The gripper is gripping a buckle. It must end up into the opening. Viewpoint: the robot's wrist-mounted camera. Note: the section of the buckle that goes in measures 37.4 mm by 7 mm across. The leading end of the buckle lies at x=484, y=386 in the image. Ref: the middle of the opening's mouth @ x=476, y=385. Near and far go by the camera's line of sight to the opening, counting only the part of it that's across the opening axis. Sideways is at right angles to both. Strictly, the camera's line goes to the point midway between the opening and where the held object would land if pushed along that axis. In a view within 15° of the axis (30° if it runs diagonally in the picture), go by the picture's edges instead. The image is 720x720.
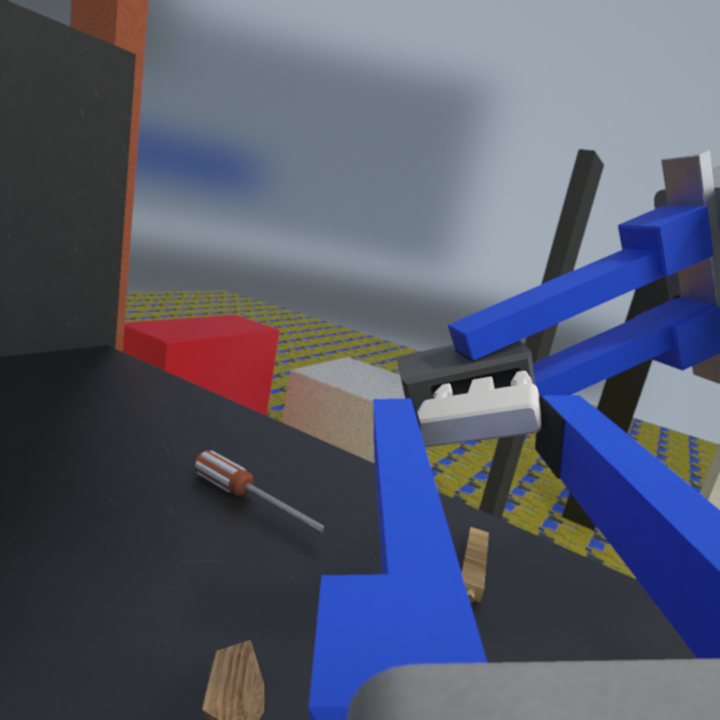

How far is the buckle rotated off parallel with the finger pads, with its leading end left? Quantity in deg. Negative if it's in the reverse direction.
-18
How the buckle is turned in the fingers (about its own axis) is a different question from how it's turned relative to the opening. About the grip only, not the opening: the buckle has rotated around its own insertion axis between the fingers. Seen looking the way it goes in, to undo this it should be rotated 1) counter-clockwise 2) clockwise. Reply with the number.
2
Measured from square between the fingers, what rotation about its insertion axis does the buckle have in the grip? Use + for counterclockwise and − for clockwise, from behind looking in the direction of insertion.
14°
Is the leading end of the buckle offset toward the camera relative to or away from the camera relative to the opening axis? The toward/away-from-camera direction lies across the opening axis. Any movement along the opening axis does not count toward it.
Toward
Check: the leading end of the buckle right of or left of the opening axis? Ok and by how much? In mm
2 mm right
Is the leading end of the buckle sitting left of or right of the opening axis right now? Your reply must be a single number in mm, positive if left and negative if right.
-2
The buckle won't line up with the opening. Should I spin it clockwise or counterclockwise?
Spin it 3° clockwise.
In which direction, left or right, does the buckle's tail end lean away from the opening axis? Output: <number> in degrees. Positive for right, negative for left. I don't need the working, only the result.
-13
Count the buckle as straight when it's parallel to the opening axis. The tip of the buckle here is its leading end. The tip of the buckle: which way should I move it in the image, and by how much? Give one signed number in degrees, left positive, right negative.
13°
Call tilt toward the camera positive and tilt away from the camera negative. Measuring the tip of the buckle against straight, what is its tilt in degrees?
-12°
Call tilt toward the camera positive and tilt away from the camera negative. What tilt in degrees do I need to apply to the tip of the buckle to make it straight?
+12°
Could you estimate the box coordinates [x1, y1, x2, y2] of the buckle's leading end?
[441, 370, 529, 400]
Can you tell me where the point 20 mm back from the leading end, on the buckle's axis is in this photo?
x=479, y=402
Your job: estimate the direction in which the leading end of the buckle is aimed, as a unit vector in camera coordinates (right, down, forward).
[0.30, -0.26, 0.92]
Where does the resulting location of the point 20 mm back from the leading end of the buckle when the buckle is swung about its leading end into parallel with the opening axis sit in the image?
x=496, y=406
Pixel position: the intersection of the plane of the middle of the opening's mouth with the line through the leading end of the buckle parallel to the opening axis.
x=477, y=374
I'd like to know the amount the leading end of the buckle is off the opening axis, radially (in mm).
5
